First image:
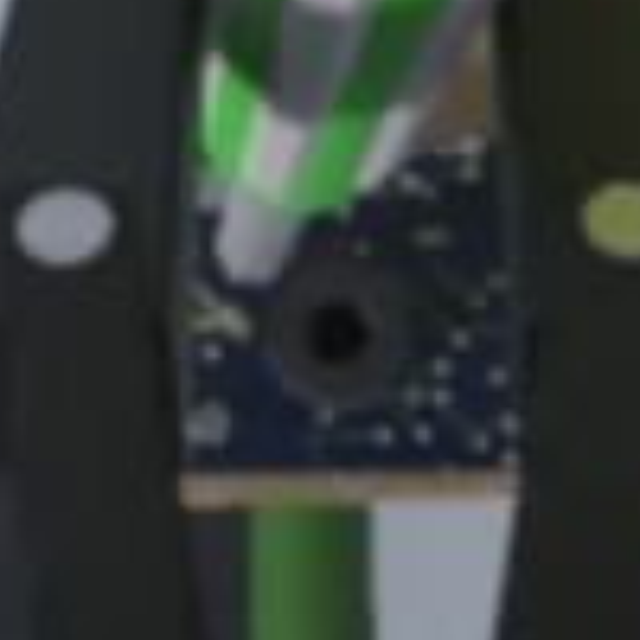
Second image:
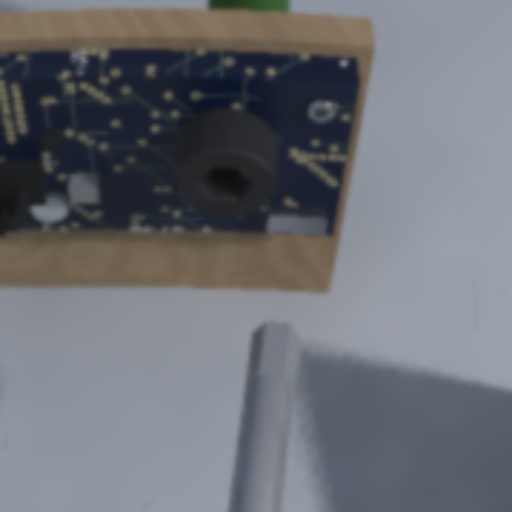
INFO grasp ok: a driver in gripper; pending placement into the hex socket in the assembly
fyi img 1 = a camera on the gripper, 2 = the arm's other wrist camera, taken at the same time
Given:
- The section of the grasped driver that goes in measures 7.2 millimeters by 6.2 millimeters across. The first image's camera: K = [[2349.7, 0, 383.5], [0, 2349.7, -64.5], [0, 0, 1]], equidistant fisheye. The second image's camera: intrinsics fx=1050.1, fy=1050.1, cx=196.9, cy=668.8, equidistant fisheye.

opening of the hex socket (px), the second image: (225, 185)
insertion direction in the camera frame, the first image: [-0.01, 0.31, 0.95]
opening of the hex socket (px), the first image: (338, 328)
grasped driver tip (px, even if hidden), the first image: (252, 250)
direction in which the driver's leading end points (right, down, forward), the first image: [-0.11, 0.30, 0.95]
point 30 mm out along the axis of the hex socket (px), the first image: (334, 283)
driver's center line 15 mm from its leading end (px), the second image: (266, 418)
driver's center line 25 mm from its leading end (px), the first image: (269, 202)
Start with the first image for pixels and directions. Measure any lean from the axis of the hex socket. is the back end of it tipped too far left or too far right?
right
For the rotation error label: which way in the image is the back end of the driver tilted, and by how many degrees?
Right, 6°
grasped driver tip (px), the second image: (276, 333)
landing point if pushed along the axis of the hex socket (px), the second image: (274, 203)
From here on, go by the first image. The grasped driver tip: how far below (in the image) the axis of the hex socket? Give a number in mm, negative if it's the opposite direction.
-4
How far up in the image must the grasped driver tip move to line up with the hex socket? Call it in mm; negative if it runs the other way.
-4
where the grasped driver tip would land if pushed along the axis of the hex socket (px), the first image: (263, 293)
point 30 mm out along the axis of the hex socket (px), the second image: (222, 338)
